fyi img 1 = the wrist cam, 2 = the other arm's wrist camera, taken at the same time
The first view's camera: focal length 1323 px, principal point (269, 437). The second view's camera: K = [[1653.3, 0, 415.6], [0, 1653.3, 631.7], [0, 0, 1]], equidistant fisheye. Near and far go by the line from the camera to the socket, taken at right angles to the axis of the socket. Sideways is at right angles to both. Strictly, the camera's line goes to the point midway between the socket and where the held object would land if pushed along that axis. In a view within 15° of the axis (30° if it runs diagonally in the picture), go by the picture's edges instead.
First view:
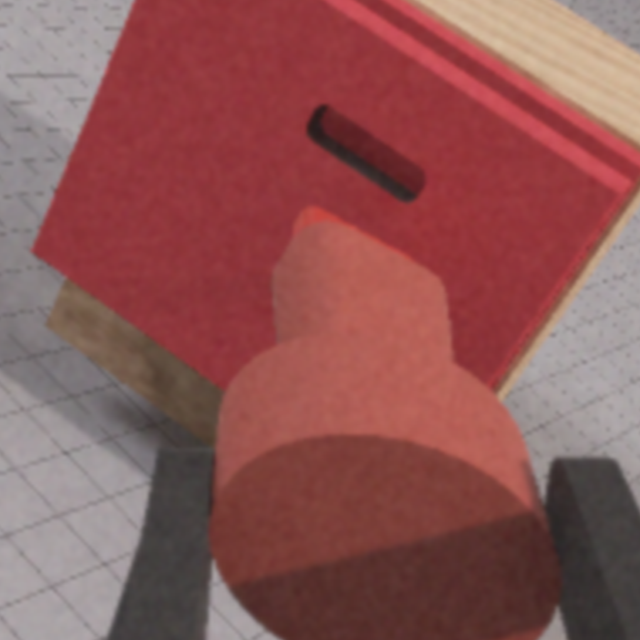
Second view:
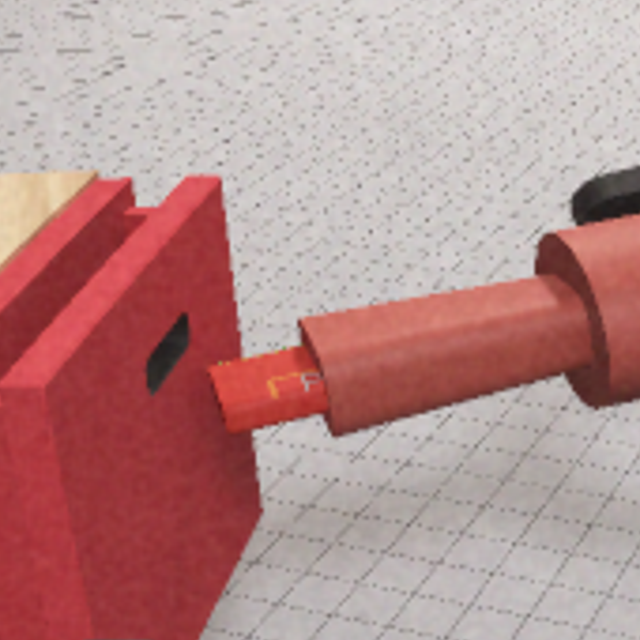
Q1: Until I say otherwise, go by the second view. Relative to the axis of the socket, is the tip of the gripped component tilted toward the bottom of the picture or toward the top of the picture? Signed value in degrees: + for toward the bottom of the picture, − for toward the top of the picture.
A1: 14

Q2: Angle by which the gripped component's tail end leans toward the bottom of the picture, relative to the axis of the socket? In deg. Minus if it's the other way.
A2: -14

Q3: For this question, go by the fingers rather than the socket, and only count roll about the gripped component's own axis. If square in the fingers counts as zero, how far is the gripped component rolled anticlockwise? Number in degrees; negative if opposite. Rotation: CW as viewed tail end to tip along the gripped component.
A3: -28

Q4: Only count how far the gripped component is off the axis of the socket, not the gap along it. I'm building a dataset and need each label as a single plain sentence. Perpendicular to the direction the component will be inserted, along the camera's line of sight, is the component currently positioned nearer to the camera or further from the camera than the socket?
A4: It is positioned further from the camera.

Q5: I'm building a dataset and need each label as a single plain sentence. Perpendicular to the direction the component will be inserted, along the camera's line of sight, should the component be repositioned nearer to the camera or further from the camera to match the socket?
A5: It should be repositioned nearer to the camera.

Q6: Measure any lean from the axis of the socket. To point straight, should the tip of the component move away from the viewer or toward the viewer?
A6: away

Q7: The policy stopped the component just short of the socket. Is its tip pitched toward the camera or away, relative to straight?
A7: Its tip is pitched toward the camera.
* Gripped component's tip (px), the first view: (354, 246)
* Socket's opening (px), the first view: (365, 154)
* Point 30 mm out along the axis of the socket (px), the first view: (258, 211)
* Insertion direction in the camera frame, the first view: [0.42, -0.37, 0.83]
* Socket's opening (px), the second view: (168, 352)
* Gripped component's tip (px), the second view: (218, 400)
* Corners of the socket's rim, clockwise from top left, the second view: (186, 307), (191, 343), (149, 401), (144, 363)
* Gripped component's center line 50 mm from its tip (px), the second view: (596, 314)
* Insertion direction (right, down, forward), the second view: [-0.98, -0.05, 0.19]
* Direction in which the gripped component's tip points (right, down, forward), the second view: [-0.96, 0.24, -0.13]
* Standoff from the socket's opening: 3.6 mm
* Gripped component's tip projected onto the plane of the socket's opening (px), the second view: (190, 400)
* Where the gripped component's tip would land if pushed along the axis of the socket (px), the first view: (365, 239)

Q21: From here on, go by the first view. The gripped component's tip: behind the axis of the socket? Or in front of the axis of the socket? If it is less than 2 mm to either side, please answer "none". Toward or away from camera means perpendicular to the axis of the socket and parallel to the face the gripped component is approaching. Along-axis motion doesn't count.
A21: Behind

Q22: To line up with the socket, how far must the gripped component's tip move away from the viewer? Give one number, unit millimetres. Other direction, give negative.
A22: -5.6
